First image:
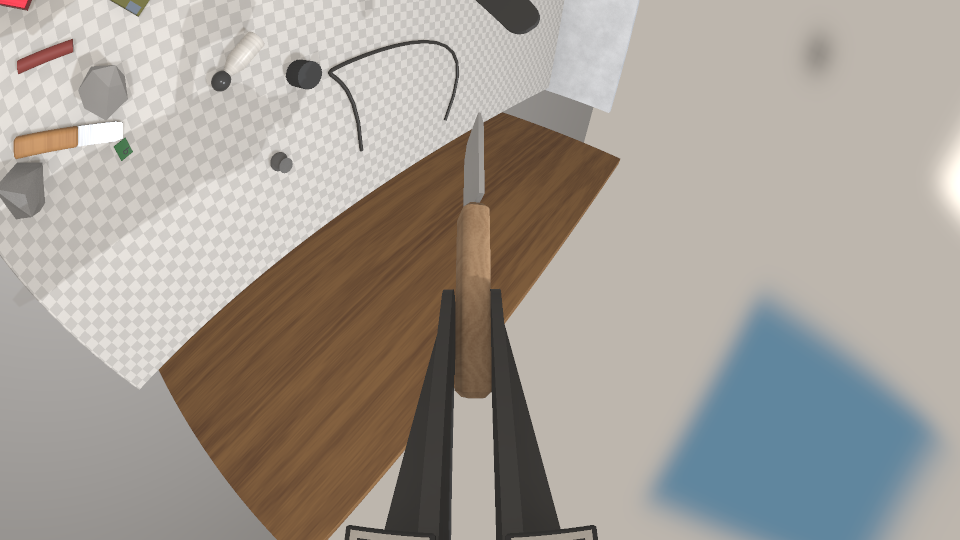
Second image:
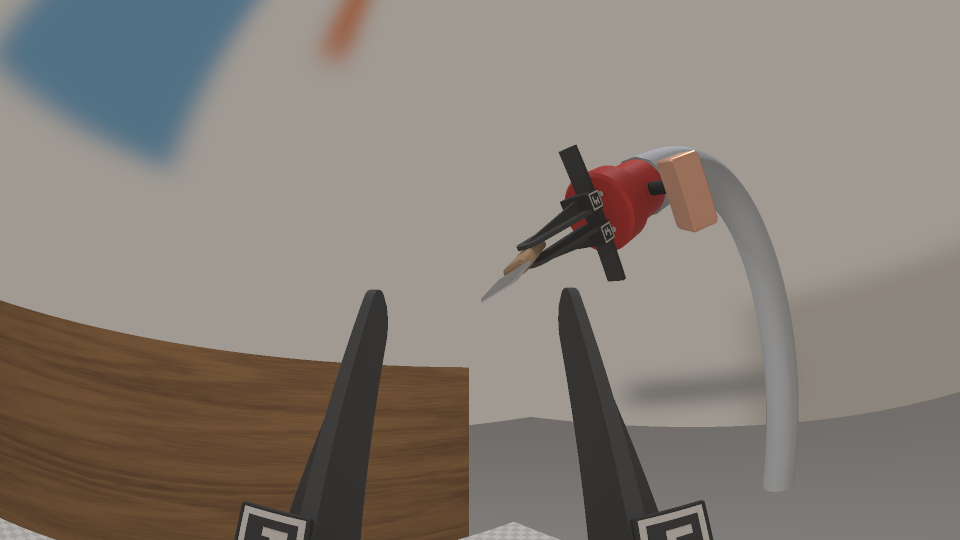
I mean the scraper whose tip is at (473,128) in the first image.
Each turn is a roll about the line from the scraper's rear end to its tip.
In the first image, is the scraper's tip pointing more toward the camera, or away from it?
away
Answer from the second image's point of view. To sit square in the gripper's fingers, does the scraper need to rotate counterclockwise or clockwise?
clockwise
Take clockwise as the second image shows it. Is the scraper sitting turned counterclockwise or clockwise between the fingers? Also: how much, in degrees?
counterclockwise, 14°
